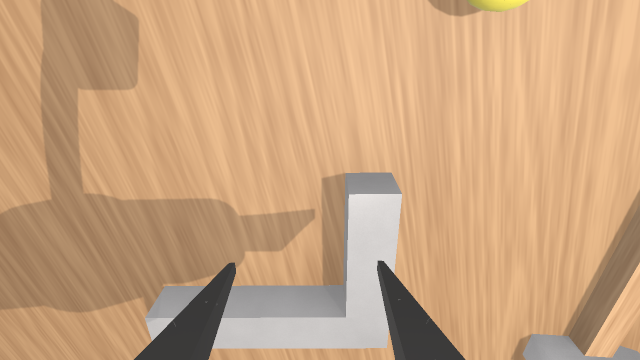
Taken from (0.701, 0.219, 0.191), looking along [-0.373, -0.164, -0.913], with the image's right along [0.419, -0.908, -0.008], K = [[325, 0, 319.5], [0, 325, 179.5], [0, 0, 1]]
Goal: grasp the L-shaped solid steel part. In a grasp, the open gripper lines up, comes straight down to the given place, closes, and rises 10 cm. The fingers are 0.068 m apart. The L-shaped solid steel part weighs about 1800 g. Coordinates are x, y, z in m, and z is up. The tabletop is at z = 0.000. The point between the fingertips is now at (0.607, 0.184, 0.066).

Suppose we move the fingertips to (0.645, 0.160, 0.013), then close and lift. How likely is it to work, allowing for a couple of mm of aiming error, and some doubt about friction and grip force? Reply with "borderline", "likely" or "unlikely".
unlikely

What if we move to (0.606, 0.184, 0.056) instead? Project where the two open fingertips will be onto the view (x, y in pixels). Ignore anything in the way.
(240, 254) and (373, 252)

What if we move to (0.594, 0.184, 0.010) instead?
(250, 225) and (354, 223)
